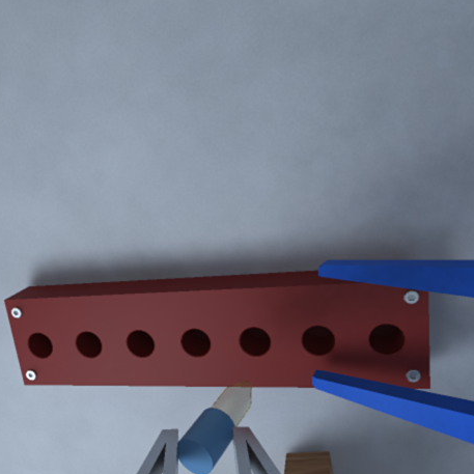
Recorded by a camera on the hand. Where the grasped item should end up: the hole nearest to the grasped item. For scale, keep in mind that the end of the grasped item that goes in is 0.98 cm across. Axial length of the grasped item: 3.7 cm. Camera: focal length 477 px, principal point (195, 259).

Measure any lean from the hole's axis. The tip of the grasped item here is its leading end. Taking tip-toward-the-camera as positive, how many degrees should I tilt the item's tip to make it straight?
-10 degrees

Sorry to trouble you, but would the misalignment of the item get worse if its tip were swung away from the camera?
No

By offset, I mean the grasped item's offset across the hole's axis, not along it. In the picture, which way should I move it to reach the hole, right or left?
left

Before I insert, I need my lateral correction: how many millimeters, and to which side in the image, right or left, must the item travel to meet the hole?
2.0 mm, left

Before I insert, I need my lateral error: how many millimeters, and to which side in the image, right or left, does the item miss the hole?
2.0 mm, right

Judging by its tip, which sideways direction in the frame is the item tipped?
Right

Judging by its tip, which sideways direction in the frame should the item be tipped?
Left

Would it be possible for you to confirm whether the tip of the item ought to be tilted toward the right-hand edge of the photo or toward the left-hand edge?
It ought to be tilted toward the left-hand edge.

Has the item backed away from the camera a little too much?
Yes

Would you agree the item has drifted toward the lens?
No
